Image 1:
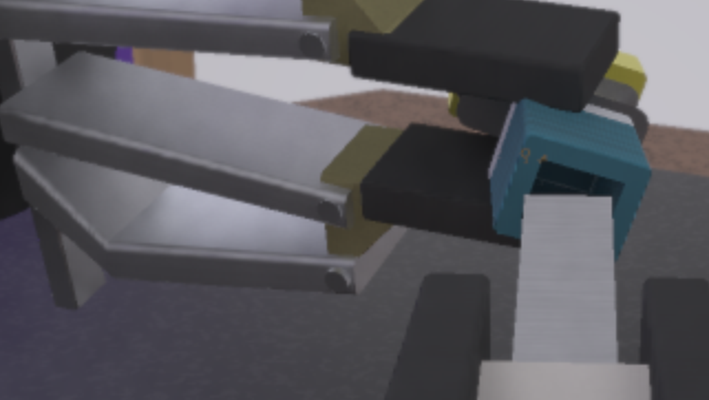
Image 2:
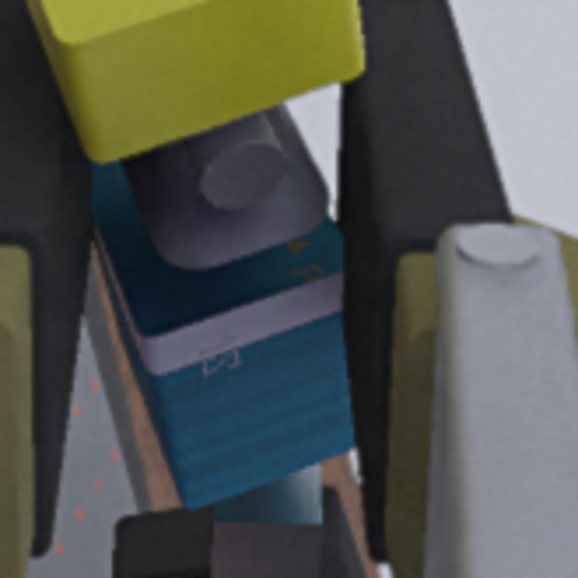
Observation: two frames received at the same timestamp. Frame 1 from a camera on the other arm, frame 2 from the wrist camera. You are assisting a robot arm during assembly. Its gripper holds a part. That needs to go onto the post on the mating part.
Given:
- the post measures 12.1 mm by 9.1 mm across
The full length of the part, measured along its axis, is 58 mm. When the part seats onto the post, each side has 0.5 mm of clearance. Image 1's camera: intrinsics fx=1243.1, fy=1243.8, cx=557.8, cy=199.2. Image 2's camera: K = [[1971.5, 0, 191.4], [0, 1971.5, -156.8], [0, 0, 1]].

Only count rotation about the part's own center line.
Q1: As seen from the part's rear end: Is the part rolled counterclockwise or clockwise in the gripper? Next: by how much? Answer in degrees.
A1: counterclockwise, 19°
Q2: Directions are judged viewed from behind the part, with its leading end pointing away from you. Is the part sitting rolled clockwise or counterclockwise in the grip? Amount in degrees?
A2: counterclockwise, 19°
